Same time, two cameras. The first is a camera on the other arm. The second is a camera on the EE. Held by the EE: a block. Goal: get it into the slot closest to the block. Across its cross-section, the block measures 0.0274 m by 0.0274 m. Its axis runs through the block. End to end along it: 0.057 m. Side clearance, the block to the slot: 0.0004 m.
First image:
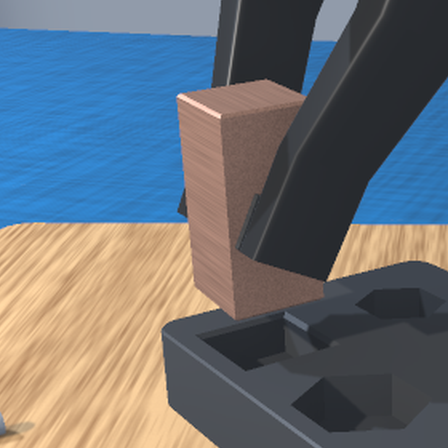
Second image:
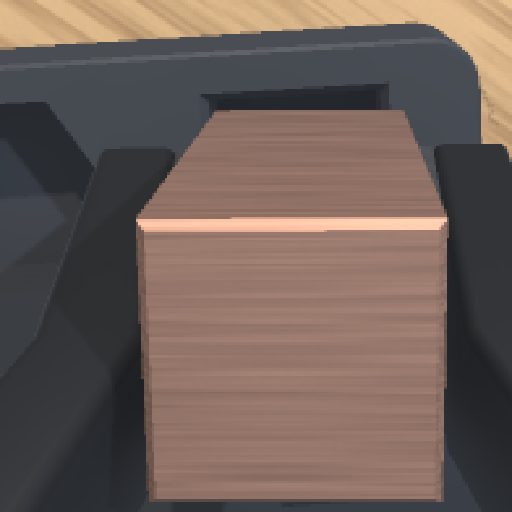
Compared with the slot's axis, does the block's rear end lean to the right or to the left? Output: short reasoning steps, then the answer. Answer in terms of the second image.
Tip at (310, 198)
50 mm back along its center line: (296, 337)
If it were straight, that would be at (314, 349)
The difference has a component of 18.5 px to the left
At about 10.35 px/mm, that's 18.5 / 10.35 = 1.8 mm
Its rear end leans asin(1.8 / 50) = 2° that way, so its tip points to the right
So: Left
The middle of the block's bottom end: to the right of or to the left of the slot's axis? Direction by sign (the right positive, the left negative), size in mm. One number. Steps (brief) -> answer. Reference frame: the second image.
Tip at (310, 198), slot at (300, 180)
Gap along the axis ≈ 13.7 mm
Pushed straight in, it lands at (309, 174)
Its miss has a component of 9.9 px to the right
Scale that way ≈ 6.07 px/mm
Offset = 9.9 / 6.07 = 1.6 mm
So: 1.6
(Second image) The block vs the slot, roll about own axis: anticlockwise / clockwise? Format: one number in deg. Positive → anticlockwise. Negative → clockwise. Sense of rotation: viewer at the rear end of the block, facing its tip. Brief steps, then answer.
Across its tip, its midline runs from (225, 199) to (396, 198)
Matched to the slot, that would run from (225, 203) to (396, 193)
So it's rolled about 3° clockwise
So: -3
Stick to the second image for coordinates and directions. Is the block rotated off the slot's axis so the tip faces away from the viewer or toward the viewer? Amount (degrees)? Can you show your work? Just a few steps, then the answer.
Tip at (310, 198)
50 mm back along its center line: (296, 337)
If it were straight, that would be at (314, 349)
The difference has a component of 11.9 px toward the viewer
At about 9.6 px/mm, that's 11.9 / 9.6 = 1.2 mm
Its rear end leans asin(1.2 / 50) = 1° that way, so its tip points away from the viewer
So: Away, 1°
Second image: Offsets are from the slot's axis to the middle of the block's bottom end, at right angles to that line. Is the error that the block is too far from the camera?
No
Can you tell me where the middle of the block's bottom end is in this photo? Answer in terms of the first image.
(258, 294)
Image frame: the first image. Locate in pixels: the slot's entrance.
(266, 339)
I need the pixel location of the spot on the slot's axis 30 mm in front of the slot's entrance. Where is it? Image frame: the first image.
(261, 240)
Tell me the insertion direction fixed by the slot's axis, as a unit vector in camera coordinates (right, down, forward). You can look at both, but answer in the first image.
[0.03, 0.90, 0.43]
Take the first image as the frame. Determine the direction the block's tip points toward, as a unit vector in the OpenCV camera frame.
[0.03, 0.88, 0.47]
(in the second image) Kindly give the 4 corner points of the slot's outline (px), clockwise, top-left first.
(207, 102), (381, 91), (389, 255), (222, 266)
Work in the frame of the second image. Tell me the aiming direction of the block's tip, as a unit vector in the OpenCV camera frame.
[0.01, -0.18, 0.98]
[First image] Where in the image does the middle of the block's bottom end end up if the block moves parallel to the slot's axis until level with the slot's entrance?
(260, 338)
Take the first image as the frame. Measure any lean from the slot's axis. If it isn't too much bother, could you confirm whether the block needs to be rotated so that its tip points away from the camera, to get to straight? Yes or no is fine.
No
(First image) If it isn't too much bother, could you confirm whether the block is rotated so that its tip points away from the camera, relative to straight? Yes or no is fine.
Yes
